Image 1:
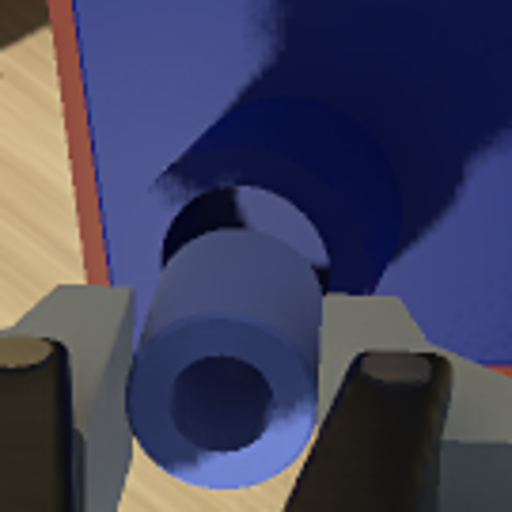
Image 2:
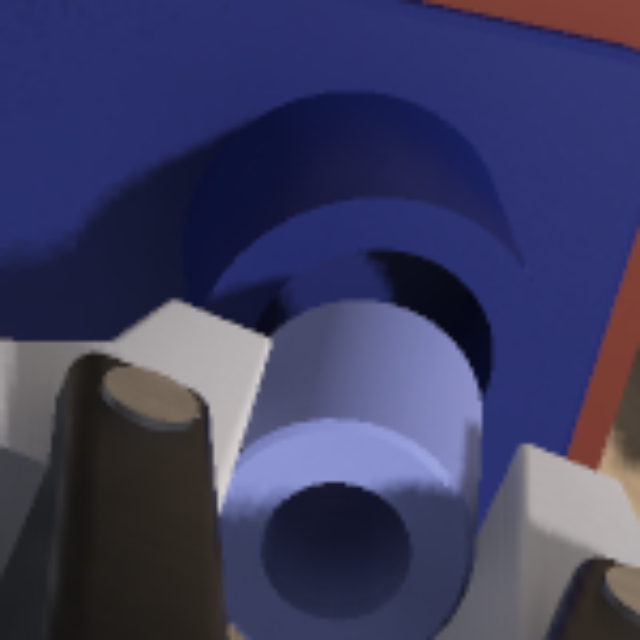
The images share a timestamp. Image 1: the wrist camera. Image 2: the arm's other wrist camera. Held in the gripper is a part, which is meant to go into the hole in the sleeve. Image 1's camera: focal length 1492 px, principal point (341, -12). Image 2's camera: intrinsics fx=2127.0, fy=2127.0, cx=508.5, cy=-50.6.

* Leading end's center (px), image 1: (238, 308)
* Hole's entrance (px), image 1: (244, 269)
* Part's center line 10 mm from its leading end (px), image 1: (229, 361)
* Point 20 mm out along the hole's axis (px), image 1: (176, 362)
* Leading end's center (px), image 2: (360, 414)
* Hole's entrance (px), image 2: (370, 362)
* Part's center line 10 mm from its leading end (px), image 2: (347, 490)
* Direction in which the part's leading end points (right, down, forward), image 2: [0.01, -0.21, 0.98]
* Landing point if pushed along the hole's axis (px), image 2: (348, 351)
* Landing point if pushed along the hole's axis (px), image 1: (262, 274)
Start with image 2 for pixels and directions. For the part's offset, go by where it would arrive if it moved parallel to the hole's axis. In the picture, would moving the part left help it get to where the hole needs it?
No
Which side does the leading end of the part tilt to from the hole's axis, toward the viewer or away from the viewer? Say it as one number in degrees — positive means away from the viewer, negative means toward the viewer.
7
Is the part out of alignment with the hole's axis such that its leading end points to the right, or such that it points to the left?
Right
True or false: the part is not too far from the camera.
True
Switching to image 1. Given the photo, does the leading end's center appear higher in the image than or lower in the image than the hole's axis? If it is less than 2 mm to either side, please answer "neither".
neither
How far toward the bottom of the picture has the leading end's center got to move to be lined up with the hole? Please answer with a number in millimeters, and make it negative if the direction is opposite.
-0.4
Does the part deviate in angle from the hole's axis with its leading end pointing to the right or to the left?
Left
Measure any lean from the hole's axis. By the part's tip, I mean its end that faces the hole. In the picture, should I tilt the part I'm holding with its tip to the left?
No
